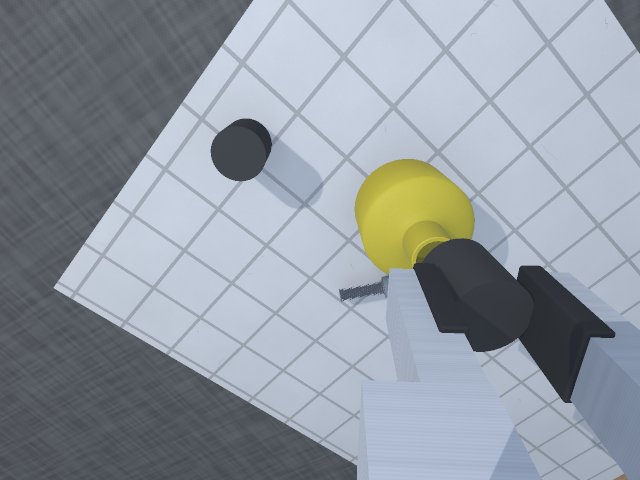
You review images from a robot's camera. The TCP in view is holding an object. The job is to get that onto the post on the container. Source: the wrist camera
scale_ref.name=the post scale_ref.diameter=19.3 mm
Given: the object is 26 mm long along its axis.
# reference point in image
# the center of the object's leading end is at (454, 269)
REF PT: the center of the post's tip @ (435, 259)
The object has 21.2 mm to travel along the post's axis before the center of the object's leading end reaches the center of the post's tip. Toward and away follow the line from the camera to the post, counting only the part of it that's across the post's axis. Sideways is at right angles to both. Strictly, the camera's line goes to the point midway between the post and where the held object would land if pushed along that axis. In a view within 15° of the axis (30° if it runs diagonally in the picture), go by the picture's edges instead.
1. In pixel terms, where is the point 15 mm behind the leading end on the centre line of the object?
(472, 294)
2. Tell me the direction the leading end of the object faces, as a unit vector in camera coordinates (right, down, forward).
[-0.05, -0.43, 0.90]
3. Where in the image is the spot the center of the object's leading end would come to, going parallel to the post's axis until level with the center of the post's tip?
(435, 242)
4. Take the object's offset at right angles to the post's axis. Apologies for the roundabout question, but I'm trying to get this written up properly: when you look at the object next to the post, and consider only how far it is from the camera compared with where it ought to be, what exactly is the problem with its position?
It's too close to the camera
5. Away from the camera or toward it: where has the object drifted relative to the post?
Toward it
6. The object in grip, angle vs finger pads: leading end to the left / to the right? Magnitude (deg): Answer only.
6° left
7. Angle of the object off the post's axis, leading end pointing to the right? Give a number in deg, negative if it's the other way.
-1
